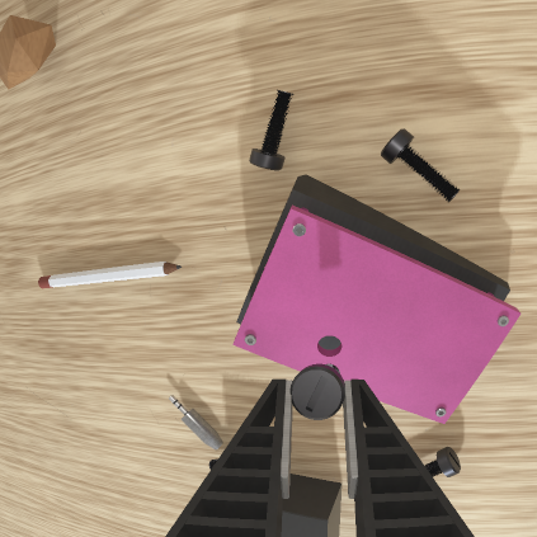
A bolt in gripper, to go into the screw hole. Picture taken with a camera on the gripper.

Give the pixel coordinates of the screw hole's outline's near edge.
(329, 335)
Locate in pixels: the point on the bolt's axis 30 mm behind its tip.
(318, 391)
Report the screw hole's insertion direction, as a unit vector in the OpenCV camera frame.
[0.03, -0.41, 0.91]
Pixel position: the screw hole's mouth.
(329, 346)
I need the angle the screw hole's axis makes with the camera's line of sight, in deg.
31 degrees
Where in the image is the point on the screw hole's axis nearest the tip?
(329, 374)
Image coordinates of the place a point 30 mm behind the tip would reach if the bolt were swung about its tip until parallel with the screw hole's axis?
(328, 432)
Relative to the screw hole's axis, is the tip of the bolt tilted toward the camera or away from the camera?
Away
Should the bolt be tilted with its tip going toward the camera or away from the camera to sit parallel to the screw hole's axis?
Toward
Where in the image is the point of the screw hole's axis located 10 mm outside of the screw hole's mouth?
(329, 360)
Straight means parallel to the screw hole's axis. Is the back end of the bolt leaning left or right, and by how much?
Left, 6°
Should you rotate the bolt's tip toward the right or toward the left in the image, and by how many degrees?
Toward the left, 6°
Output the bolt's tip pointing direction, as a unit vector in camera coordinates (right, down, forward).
[0.13, 0.01, 0.99]
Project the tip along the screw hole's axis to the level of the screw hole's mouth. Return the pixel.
(329, 346)
